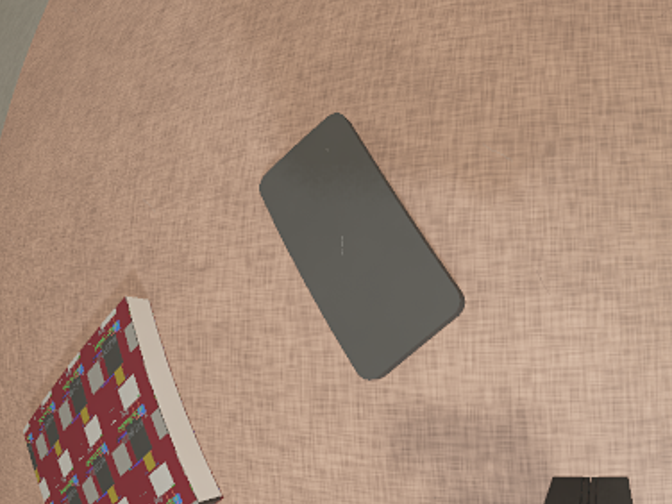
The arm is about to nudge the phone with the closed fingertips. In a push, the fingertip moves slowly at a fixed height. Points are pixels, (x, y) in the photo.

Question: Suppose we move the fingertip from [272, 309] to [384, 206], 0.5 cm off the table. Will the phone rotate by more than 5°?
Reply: No.
